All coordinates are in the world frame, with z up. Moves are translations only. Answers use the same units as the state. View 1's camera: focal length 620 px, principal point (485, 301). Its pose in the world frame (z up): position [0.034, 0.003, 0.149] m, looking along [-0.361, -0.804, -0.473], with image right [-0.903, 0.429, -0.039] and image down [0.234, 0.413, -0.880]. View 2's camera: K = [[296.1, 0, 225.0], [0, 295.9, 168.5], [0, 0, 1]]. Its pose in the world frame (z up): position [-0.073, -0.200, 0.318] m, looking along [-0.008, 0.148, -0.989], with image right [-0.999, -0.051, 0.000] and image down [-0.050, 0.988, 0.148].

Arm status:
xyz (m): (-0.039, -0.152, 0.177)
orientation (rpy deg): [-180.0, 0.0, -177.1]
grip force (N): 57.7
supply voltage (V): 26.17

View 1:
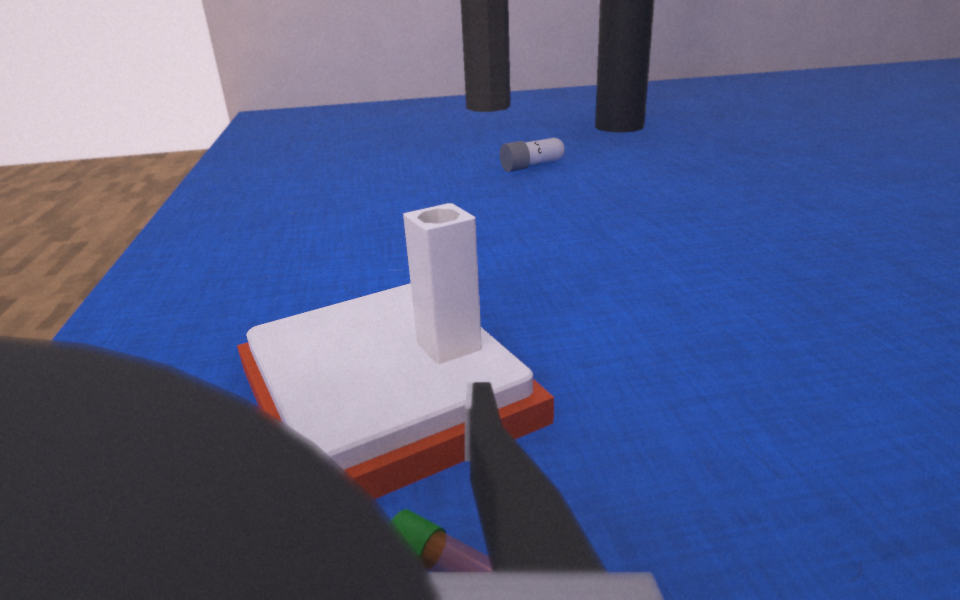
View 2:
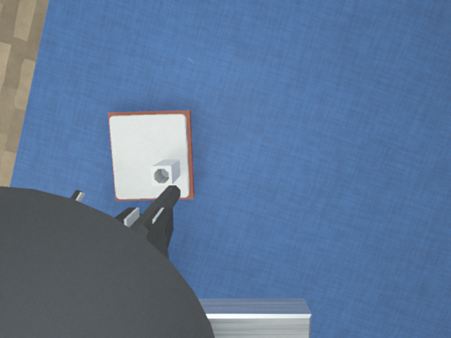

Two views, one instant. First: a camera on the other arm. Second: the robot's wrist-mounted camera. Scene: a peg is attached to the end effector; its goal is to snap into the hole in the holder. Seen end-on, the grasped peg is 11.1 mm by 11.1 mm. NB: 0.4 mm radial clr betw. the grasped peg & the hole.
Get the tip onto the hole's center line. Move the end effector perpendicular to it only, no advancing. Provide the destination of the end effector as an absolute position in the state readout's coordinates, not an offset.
(-0.025, -0.158, 0.177)
